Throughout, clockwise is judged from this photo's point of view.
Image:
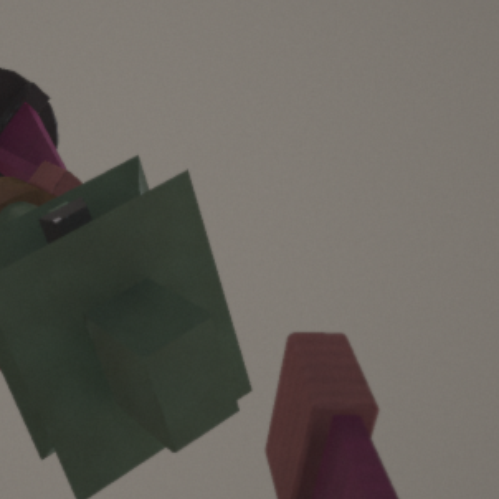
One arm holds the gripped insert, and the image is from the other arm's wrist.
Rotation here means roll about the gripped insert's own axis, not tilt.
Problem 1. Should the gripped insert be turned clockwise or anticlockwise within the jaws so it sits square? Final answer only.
anticlockwise
